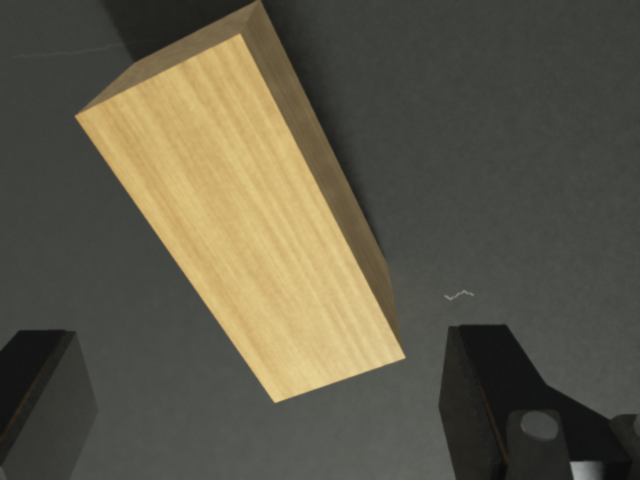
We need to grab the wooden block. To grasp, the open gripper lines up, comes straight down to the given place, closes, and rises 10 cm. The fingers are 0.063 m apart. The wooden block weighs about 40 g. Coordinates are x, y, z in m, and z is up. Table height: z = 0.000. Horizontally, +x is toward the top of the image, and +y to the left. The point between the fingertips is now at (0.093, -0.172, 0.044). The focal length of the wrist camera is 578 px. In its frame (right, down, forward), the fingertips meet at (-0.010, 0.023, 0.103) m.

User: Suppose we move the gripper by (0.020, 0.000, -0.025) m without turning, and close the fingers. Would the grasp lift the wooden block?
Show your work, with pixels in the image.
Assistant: Open fingertips: (110, 207) and (429, 203)
Their height above the table: 0.019 m
Way in: clear.
The fingers overlap it by 0.015 m from their tips.
Width at the pads: 0.039 m
Once gripped, the pads press on it head-on.
Weight: about 40 g
Center of mass: (267, 207), 0.002 m horizontally from the middle of where it's gripped
The pads can hold that.
Answer: Yes
